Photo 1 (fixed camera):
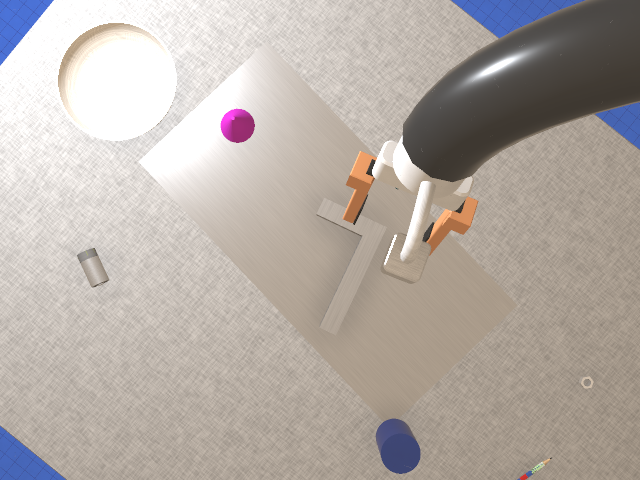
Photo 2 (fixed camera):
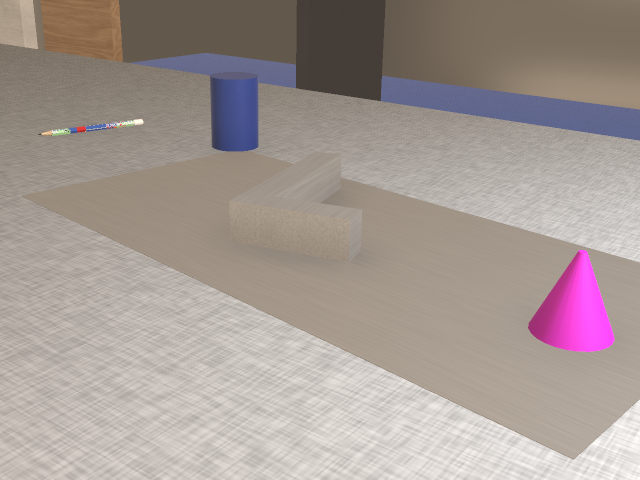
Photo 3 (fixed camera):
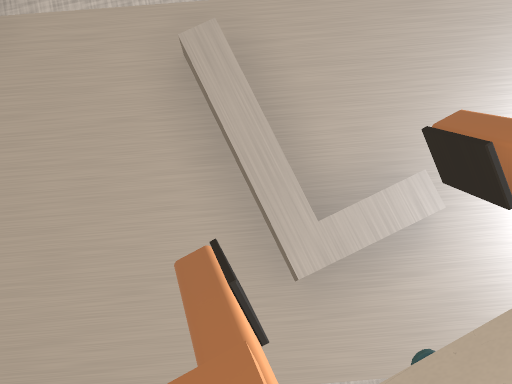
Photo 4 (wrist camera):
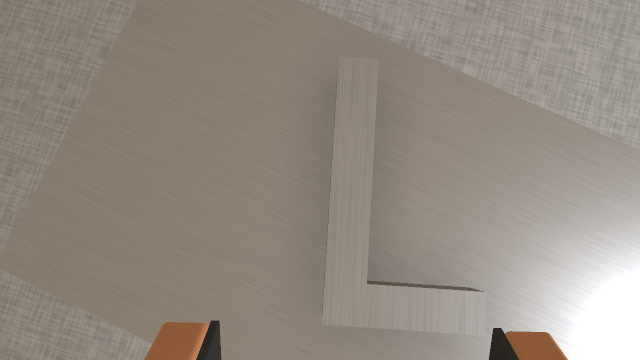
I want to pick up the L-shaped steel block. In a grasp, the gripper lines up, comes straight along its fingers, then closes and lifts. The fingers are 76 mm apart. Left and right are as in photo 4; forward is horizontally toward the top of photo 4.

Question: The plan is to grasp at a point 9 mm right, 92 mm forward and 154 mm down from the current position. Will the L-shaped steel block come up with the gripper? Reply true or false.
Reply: false
